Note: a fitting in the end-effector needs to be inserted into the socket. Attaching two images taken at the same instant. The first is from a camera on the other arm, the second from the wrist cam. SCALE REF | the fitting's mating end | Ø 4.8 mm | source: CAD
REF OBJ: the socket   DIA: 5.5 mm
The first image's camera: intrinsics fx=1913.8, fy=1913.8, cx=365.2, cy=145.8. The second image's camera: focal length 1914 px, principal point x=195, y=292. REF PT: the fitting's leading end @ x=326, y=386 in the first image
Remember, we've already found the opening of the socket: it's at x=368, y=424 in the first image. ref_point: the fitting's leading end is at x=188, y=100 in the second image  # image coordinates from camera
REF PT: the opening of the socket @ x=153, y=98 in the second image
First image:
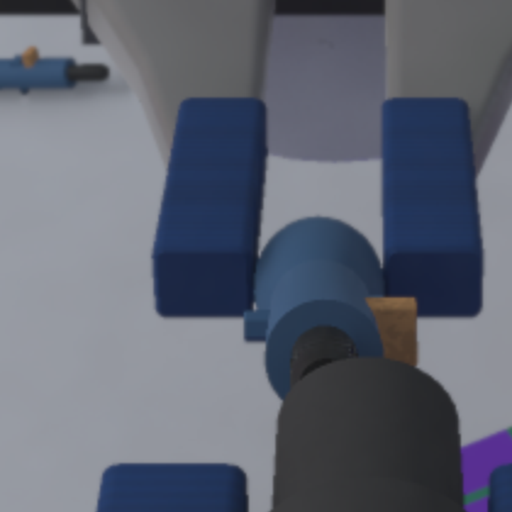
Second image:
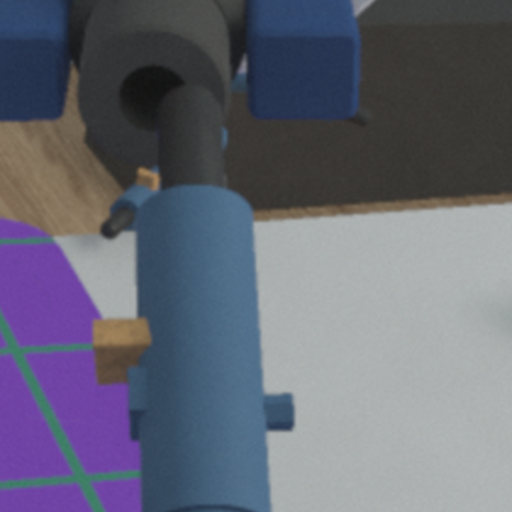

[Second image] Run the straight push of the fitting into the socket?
Not yet. Swing the fitting's back end 3° left and 29° toward the camera, pivoting on its tip. Move the fitting 2.7 mm left and 1.1 mm away from the camera. Then push it straight in.
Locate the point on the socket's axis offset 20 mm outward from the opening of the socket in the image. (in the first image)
x=367, y=246
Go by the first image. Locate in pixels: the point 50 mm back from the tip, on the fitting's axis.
x=319, y=287
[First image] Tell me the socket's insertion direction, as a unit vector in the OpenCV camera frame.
[0.00, 0.53, -0.85]
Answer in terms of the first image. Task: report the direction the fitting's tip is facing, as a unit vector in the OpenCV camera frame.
[0.03, 0.06, -1.00]
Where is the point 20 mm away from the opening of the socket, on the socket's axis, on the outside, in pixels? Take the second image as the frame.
x=146, y=213
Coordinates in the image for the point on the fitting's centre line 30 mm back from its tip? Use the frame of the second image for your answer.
x=203, y=455
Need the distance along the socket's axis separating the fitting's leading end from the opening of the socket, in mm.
2.7 mm
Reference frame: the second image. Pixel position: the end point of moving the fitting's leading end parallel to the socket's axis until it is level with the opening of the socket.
x=189, y=86
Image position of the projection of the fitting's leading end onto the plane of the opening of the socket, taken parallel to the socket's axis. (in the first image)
x=325, y=413
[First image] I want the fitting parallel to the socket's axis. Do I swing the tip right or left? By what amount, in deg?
left, 2°
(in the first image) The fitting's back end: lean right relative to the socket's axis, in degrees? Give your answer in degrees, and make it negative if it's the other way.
-2
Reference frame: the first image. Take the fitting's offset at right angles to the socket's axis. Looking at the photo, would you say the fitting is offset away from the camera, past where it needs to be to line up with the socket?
No
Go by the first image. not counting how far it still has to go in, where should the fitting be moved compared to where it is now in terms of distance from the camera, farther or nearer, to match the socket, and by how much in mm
farther, 0.9 mm
